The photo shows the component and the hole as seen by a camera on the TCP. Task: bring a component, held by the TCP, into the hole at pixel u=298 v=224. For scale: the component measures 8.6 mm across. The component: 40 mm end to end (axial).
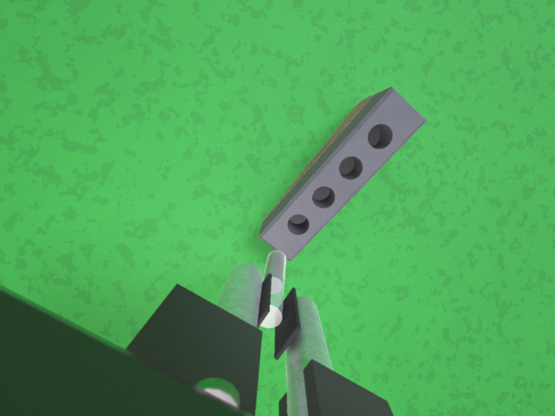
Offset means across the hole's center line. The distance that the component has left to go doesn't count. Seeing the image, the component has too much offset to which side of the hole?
The left

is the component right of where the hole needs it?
no

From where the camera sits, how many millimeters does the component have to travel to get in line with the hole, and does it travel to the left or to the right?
10 mm, to the right

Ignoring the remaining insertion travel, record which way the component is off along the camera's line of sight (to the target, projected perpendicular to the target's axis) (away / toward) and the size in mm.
Away, 9 mm

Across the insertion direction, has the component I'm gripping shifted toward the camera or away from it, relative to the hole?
It has shifted away from the camera.
